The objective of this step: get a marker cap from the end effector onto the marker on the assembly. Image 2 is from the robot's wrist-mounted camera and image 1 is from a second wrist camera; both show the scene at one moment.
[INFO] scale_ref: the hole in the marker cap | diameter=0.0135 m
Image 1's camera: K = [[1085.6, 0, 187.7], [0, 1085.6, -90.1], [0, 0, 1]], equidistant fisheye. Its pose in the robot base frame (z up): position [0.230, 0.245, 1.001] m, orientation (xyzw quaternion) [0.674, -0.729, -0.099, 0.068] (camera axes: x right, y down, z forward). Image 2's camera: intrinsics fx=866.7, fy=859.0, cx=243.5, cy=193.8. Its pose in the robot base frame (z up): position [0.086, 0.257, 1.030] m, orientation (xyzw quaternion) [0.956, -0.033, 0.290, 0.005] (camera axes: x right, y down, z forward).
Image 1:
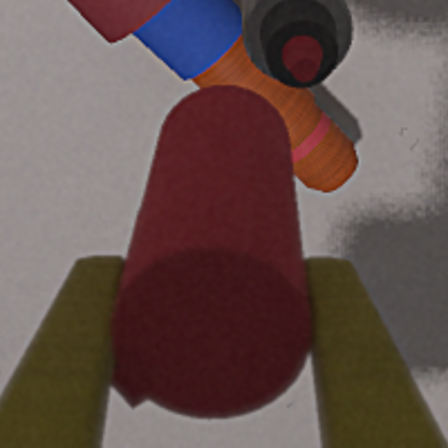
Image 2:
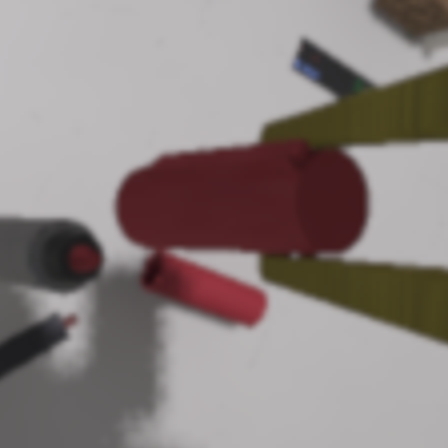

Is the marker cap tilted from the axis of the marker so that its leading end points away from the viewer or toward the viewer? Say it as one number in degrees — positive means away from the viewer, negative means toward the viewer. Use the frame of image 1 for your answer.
7
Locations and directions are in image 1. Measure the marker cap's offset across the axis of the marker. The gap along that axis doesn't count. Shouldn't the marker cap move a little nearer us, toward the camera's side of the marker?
No
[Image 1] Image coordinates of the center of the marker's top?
(304, 70)
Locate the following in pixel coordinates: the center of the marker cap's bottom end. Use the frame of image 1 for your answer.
(224, 147)
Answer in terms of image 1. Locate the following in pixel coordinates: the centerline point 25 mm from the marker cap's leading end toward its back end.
(219, 221)
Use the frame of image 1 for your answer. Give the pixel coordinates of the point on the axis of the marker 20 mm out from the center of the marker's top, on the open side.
(314, 124)
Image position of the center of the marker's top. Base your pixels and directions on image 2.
(93, 260)
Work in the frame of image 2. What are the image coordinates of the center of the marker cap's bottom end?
(149, 207)
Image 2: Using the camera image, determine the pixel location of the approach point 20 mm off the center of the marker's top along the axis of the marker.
(133, 265)
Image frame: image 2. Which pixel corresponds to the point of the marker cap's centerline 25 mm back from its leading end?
(228, 205)
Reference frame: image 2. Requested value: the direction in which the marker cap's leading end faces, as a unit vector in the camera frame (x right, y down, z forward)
[-0.66, 0.03, 0.75]
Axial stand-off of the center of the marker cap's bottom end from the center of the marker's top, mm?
27 mm
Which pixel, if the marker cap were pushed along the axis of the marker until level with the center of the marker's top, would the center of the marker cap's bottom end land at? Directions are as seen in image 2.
(94, 206)
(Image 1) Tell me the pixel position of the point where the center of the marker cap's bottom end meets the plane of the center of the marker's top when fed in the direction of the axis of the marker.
(224, 69)
